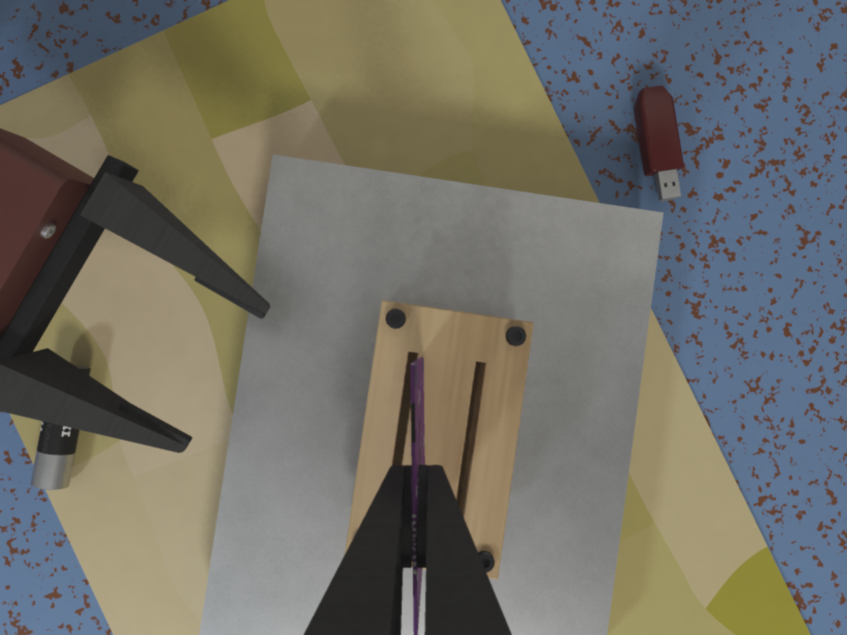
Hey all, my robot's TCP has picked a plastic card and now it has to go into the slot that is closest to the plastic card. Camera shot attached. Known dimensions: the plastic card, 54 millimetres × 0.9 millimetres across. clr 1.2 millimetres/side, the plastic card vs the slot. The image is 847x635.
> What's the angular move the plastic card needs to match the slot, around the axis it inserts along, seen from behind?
9 degrees clockwise

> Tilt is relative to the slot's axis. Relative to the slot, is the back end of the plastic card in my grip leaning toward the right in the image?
No

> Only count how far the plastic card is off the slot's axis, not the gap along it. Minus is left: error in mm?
7.3 mm

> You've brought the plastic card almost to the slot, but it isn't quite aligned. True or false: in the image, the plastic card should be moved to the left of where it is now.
True

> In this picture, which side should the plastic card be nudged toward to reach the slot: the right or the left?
It should be nudged toward the left.
